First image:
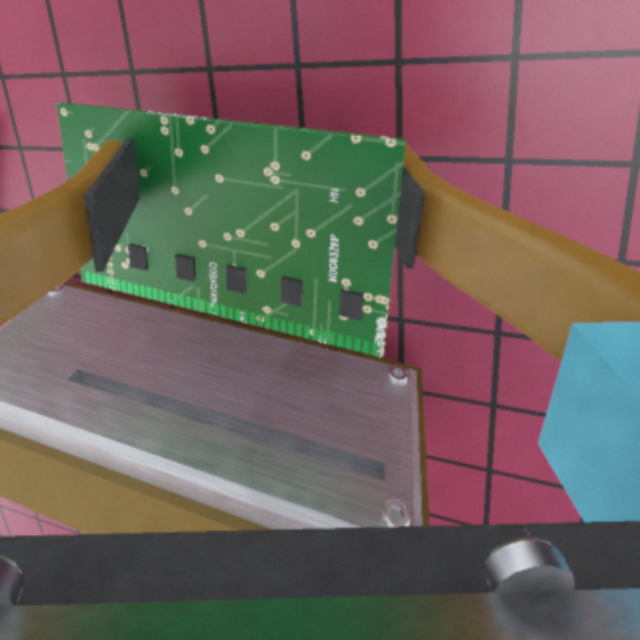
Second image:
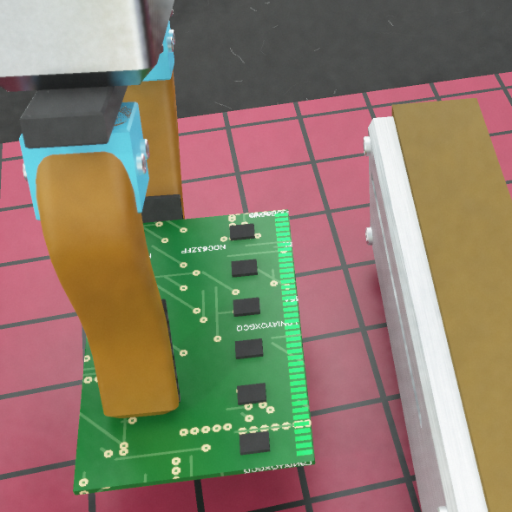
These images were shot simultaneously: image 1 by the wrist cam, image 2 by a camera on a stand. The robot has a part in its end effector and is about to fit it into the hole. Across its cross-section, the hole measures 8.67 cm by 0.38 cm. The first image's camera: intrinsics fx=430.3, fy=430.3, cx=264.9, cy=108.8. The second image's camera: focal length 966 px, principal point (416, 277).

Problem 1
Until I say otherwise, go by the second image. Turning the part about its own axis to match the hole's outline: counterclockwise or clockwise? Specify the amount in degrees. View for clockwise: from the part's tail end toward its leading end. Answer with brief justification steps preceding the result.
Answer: Across its leading end, its midline runs from (289, 215) to (314, 455)
Matched to the hole, that would run from (289, 217) to (314, 453)
So it's rolled about 1° clockwise
=> Counterclockwise, 1°
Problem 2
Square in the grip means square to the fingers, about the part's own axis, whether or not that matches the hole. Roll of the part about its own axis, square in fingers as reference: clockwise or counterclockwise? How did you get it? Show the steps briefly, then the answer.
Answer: Across its leading end, its midline runs from (289, 215) to (314, 455)
Square in the fingers, that would run from (293, 253) to (310, 414)
So it's rolled about 19° clockwise
=> Clockwise
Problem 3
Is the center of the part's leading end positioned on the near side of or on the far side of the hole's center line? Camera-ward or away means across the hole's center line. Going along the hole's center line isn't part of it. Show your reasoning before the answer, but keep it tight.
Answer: The second image: leading end at (300, 322), hole at (393, 284)
The first image: leading end at (216, 313), hole at (211, 417)
Let g be the gap along the axis, d the offset away from the second image's camera, and s the offset downward in the second image
s ≈ 7.2 mm
In the second image it looks 25.0 mm out along the axis: 0.99 g + 0.1 d = 25.0
In the first image it looks 2.6 mm across the axis (right is positive): 0.93 d - 0.37 s = 2.6
Solving: g = 24.7 mm, d = 5.7 mm
=> Far side
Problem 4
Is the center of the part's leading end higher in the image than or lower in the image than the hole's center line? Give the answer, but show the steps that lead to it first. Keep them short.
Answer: Leading end at (300, 322), hole at (393, 284)
Gap along the axis ≈ 24.5 mm
Pushed straight in, it lands at (394, 312)
Its miss has a component of 27.7 px toward the bottom of the picture
Scale that way ≈ 3.86 px/mm
Offset = 27.7 / 3.86 = 7.2 mm
=> Lower
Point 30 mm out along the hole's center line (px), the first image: (207, 323)
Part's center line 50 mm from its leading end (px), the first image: (210, 134)
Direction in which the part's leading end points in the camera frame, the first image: [0.00, 0.96, 0.29]
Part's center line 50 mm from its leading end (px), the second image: (101, 344)
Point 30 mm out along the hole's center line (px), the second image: (275, 297)
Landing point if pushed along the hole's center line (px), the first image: (219, 385)
